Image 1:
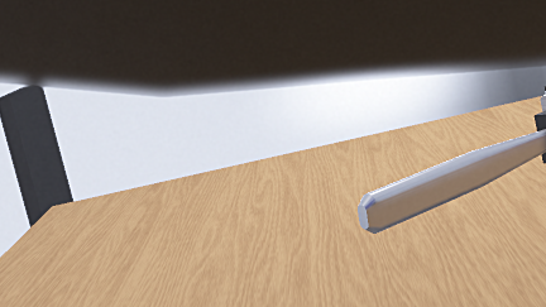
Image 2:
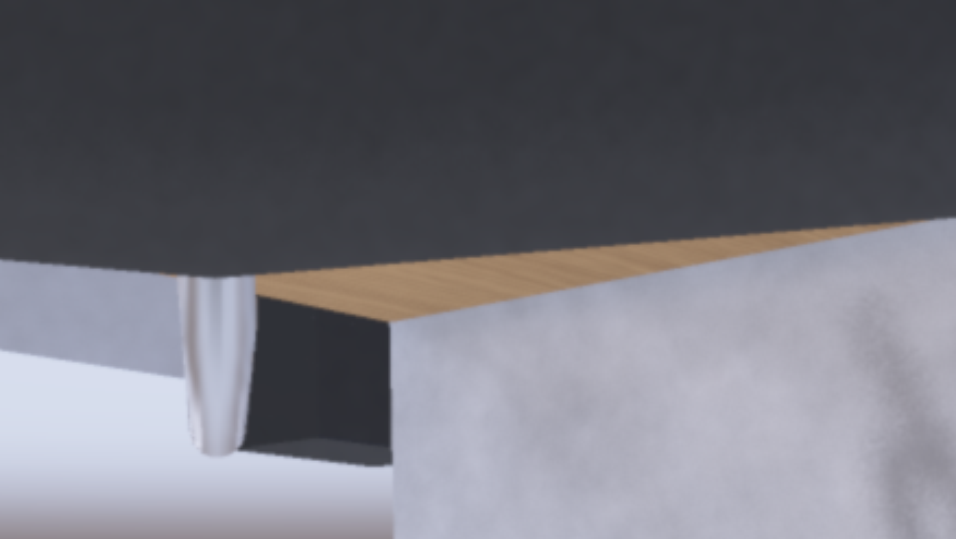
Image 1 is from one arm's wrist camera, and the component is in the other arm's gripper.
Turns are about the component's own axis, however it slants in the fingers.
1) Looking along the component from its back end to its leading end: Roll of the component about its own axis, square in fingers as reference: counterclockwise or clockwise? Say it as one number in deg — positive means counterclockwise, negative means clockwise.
4.7
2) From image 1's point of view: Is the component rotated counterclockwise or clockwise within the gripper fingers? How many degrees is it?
4.7 deg clockwise
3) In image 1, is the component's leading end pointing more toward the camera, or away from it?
Toward
